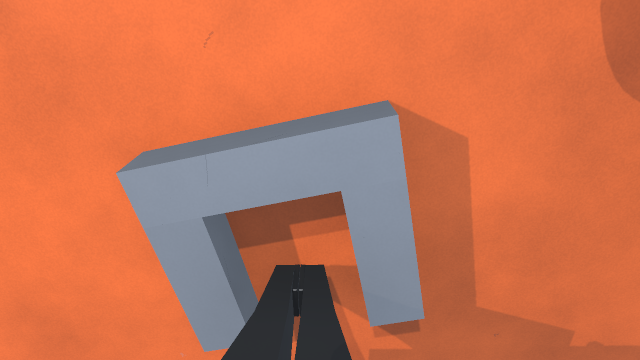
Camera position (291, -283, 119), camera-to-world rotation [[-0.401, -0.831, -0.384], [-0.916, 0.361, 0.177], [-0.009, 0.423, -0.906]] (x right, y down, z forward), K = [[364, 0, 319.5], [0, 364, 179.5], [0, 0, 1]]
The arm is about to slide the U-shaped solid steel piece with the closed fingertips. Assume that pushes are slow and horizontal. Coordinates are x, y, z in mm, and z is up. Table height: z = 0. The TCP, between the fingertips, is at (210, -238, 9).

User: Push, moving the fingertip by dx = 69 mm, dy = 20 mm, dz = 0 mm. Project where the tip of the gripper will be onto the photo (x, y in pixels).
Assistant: (151, 137)

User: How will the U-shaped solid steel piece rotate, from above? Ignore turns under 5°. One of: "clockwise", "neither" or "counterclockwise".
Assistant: clockwise

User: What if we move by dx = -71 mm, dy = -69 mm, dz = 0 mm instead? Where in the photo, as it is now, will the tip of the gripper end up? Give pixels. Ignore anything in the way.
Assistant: (518, 348)
